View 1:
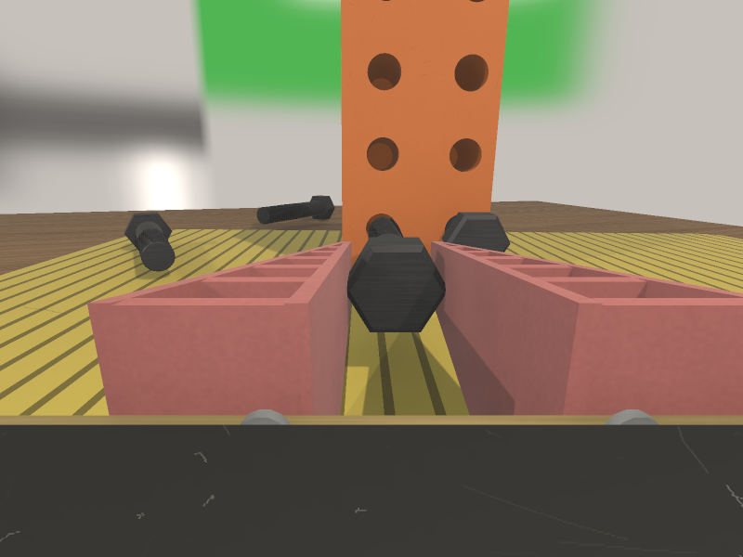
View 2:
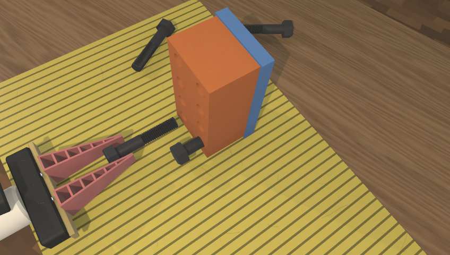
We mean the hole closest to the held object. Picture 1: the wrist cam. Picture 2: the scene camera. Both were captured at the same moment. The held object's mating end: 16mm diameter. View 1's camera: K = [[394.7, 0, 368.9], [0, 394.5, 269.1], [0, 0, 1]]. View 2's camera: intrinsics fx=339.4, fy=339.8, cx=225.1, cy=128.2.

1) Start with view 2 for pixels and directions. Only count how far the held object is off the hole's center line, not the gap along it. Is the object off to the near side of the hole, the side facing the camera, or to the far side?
near
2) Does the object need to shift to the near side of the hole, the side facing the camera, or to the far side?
far
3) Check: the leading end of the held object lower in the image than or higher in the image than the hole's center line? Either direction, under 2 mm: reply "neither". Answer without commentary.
neither
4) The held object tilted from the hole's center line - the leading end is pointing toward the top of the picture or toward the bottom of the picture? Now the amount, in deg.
0 deg
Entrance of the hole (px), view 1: [381, 228]
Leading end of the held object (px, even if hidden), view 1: [383, 232]
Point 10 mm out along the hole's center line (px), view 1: [381, 232]
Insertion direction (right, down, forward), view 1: [0.00, -0.26, 0.97]
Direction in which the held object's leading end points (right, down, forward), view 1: [0.00, -0.26, 0.97]
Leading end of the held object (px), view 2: [175, 122]
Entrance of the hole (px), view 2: [183, 117]
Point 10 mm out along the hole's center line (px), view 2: [177, 120]
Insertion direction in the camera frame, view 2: [0.83, -0.47, 0.30]
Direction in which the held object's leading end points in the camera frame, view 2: [0.83, -0.47, 0.30]
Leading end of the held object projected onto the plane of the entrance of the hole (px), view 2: [184, 117]
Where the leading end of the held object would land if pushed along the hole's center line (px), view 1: [383, 227]
